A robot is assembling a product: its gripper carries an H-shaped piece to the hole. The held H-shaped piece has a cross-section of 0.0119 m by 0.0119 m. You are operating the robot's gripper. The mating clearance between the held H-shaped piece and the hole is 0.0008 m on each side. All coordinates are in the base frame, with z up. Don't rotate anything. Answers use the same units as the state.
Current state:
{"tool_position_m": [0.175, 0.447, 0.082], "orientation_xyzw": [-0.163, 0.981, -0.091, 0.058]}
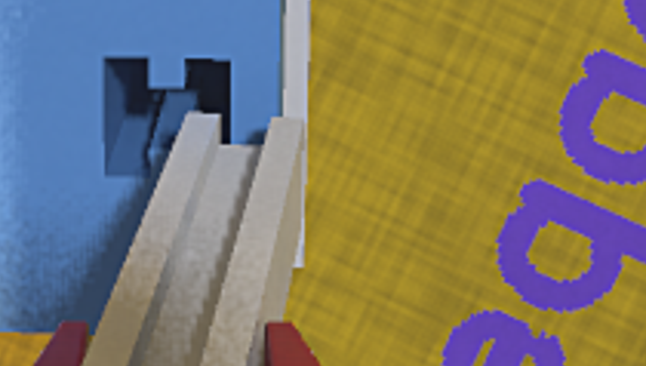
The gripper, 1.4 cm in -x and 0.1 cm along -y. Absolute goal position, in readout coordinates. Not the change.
[0.161, 0.446, 0.082]
